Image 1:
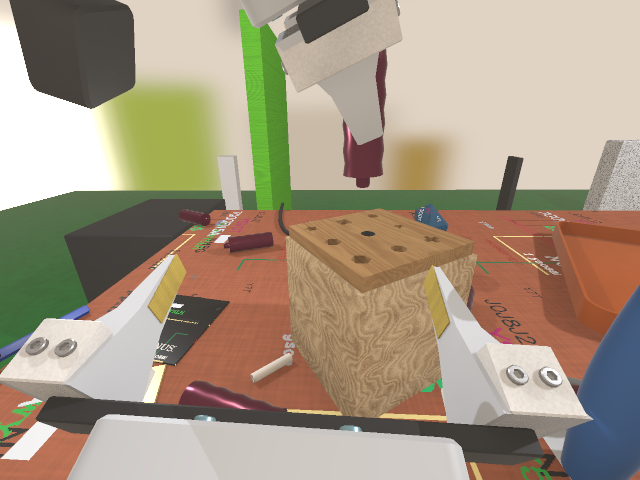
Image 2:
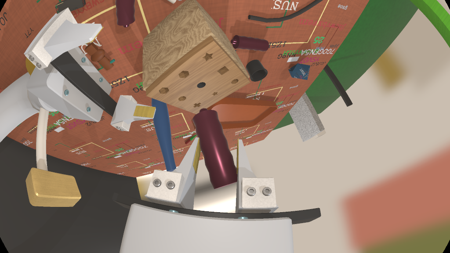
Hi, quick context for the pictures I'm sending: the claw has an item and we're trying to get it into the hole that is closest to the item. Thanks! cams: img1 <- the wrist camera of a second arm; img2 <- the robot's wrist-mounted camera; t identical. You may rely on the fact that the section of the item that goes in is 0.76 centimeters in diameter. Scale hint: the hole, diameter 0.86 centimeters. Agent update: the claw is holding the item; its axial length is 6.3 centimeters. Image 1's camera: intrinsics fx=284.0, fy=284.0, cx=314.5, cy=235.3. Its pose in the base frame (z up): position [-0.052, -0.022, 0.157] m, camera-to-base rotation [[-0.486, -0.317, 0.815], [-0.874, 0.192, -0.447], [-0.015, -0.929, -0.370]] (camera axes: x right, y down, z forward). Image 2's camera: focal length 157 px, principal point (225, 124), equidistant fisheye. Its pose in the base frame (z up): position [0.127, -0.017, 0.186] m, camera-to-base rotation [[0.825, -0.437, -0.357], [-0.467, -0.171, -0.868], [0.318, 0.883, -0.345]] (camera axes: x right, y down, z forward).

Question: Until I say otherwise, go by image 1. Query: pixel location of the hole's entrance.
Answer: (367, 233)
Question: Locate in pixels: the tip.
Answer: (362, 186)
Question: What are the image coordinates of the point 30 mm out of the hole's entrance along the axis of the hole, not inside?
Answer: (370, 183)
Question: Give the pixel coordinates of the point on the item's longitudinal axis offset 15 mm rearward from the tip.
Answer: (363, 158)
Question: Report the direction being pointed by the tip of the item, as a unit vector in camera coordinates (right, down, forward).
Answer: [0.05, 0.93, 0.37]
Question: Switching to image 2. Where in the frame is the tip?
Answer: (203, 110)
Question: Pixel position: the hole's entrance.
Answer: (201, 85)
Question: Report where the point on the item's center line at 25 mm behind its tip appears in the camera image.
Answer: (211, 137)
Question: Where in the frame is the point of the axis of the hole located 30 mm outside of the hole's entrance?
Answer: (209, 111)
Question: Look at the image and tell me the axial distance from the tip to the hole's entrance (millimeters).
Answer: 29.7
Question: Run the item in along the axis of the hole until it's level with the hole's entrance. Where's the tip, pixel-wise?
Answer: (195, 83)
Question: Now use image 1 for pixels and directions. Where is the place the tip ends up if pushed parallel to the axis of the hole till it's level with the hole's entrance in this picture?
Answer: (360, 237)
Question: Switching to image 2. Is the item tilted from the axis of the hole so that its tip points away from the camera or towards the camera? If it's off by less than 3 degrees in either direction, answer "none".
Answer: none
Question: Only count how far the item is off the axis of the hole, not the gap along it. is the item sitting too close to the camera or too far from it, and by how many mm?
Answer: too close to the camera, 5.4 mm
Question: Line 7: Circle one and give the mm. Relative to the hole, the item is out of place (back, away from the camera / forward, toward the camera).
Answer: Forward, toward the camera, 5.4 mm
